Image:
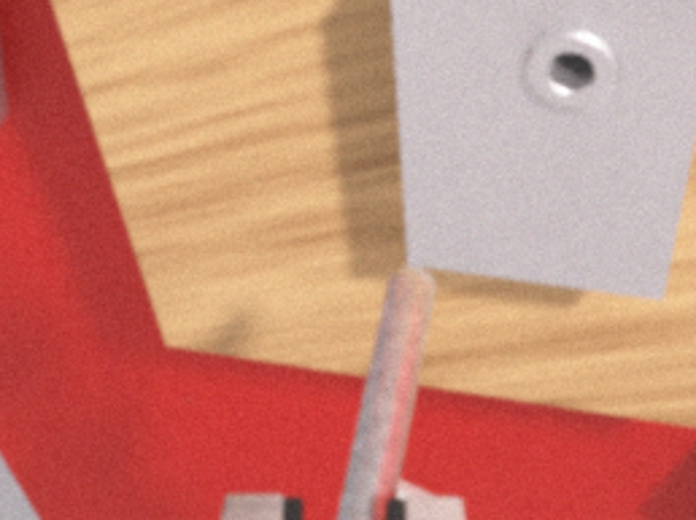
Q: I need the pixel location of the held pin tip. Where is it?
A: (414, 270)
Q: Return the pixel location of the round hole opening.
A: (570, 73)
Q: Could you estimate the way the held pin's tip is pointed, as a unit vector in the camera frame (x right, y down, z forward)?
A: [0.16, -0.88, 0.44]
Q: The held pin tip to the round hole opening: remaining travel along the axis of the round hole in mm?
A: 33.3 mm
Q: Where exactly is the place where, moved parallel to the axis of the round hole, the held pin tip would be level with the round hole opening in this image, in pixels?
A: (475, 66)
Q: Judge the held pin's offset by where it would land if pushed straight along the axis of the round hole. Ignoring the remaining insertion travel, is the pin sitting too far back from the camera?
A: Yes.
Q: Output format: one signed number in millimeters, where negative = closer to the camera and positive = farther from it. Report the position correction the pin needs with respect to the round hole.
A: -2.4
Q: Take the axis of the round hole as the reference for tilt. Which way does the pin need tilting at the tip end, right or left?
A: Right
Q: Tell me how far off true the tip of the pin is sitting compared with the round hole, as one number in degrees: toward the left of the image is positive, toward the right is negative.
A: 4°
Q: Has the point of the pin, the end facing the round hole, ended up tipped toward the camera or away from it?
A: Toward the camera
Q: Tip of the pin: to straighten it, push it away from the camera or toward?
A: Away
